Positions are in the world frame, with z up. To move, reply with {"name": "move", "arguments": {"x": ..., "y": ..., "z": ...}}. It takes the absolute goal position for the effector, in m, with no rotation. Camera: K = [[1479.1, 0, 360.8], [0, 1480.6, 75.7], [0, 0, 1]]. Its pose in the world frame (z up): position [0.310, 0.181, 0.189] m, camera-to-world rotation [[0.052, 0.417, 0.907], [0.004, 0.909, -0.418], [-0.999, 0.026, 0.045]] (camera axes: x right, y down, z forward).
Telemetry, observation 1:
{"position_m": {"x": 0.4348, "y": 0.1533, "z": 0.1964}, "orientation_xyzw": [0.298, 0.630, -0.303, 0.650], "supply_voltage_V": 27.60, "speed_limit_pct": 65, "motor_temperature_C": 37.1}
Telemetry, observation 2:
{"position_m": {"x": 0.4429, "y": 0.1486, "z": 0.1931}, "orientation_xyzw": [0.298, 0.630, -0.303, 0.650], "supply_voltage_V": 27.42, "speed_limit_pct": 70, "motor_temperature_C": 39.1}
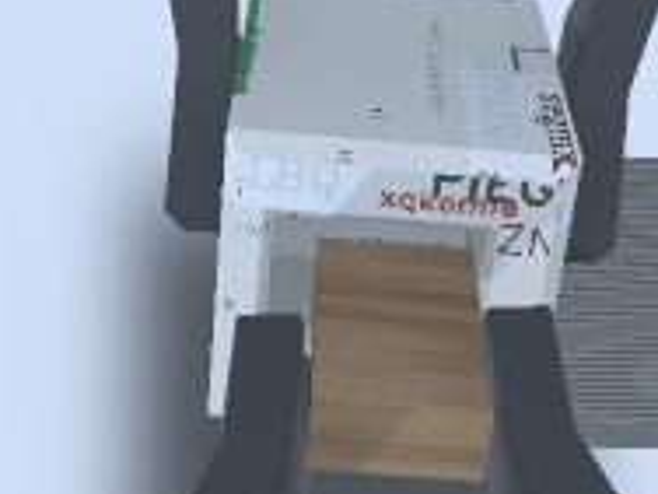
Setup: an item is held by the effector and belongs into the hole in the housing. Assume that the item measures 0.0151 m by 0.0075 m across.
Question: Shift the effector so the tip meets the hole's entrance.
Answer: {"name": "move", "arguments": {"x": 0.4453, "y": 0.1487, "z": 0.1949}}
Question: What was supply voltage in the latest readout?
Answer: 27.42 V
